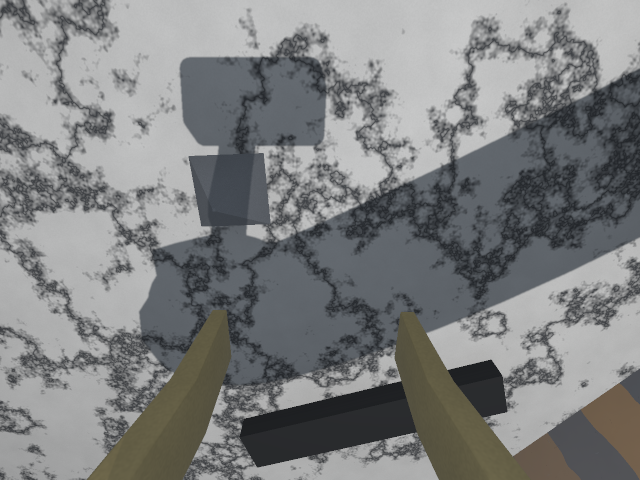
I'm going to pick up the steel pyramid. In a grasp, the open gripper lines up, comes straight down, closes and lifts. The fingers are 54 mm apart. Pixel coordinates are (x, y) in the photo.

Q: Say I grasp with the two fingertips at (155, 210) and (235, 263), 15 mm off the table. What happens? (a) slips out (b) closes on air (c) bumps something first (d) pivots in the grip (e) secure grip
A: b
